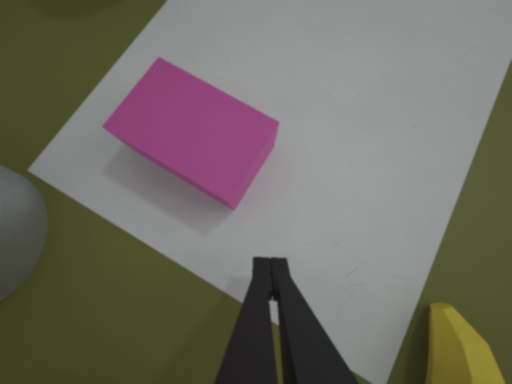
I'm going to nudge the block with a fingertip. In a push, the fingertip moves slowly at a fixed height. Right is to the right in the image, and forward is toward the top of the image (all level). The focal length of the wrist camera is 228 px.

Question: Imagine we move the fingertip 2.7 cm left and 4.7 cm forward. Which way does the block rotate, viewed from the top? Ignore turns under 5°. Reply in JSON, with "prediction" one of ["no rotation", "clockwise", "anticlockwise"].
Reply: {"prediction": "no rotation"}
